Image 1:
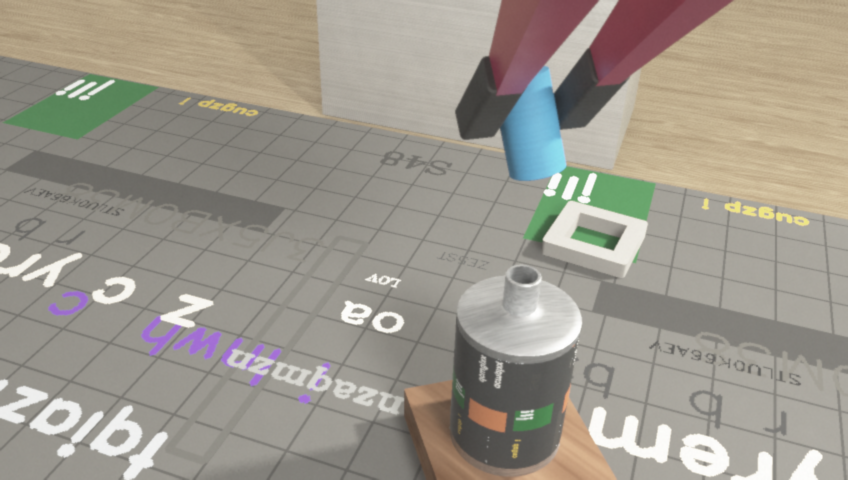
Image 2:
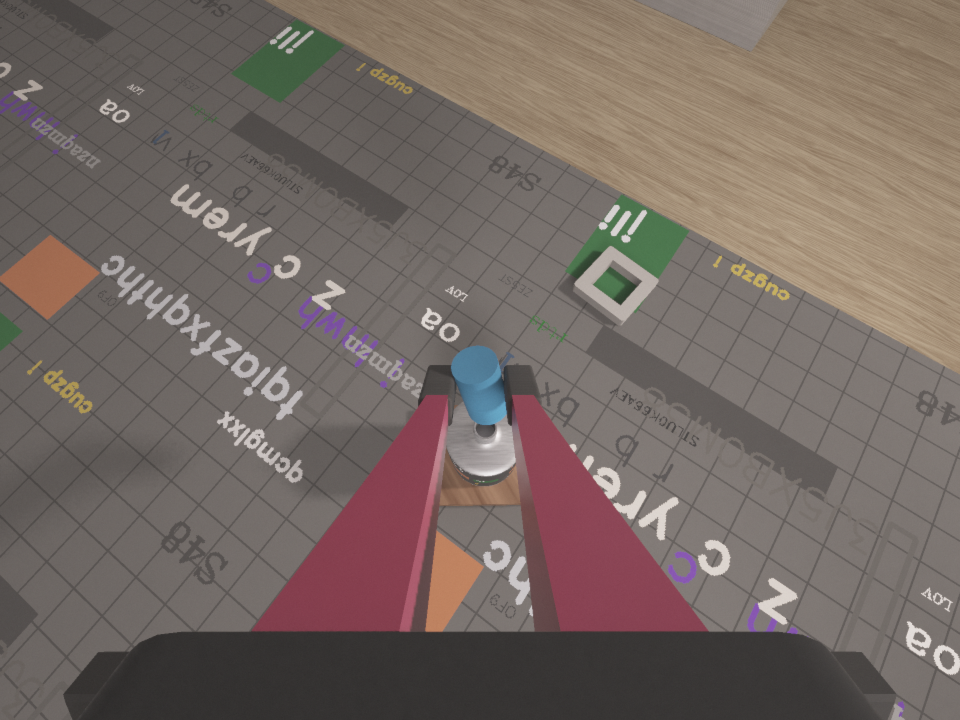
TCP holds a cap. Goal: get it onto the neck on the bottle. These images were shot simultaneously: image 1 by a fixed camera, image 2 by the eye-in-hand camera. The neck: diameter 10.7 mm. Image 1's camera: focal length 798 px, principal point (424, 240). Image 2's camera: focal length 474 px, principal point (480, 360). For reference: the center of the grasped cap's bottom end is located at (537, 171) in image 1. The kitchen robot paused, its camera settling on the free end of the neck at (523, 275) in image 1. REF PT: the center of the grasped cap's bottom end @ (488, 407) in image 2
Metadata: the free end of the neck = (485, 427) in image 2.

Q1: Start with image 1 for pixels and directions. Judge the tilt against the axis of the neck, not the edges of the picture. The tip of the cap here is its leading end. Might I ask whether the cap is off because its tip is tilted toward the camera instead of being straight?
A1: Yes
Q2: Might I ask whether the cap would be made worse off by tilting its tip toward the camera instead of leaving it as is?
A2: Yes
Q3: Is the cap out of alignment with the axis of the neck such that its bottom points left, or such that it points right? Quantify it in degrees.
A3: Right, 17 degrees
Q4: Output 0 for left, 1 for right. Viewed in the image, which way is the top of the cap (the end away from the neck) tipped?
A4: 0
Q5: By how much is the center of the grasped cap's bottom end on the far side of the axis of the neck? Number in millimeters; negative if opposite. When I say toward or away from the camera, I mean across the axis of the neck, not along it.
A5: 0.5
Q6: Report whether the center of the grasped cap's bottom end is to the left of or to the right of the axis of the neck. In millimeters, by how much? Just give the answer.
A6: Right, 0.4 mm
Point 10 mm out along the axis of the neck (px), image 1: (526, 247)
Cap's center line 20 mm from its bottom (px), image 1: (524, 100)
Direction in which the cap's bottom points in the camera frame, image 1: [0.23, 0.91, 0.35]
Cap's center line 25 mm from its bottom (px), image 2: (475, 368)
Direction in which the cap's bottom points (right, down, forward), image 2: [0.18, 0.59, 0.78]
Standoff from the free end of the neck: 35.6 mm
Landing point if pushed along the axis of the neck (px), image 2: (486, 427)
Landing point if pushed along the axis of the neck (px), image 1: (525, 274)
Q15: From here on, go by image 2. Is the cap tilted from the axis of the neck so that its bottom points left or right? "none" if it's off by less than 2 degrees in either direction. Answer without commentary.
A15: Right
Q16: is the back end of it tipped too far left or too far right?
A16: left
